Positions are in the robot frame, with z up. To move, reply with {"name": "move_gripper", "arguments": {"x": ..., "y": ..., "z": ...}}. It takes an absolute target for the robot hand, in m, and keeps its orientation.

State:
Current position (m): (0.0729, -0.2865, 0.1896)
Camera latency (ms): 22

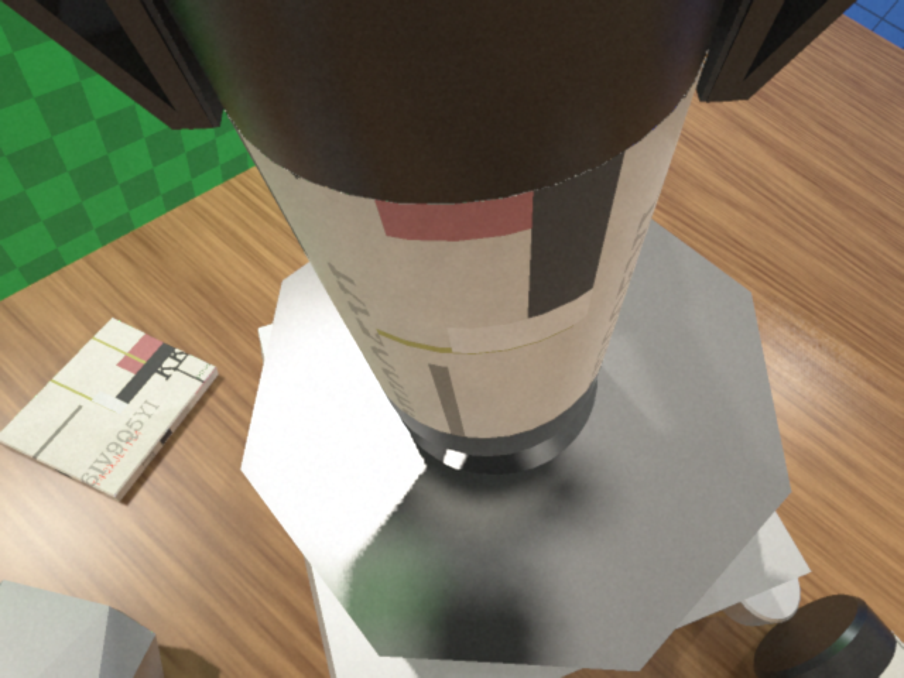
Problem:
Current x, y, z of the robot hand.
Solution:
(0.0729, -0.2865, 0.1896)
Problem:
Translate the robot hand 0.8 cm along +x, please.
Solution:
{"name": "move_gripper", "arguments": {"x": 0.0809, "y": -0.2865, "z": 0.1896}}
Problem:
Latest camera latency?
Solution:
22 ms
